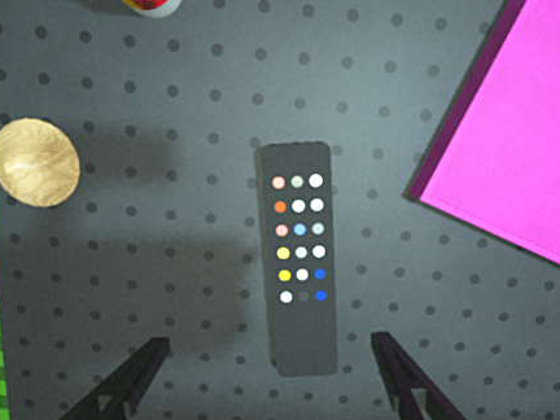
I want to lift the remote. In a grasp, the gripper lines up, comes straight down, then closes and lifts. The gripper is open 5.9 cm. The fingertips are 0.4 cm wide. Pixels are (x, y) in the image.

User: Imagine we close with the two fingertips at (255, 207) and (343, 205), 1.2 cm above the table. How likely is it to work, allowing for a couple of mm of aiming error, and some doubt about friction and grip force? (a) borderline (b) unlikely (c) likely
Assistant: c
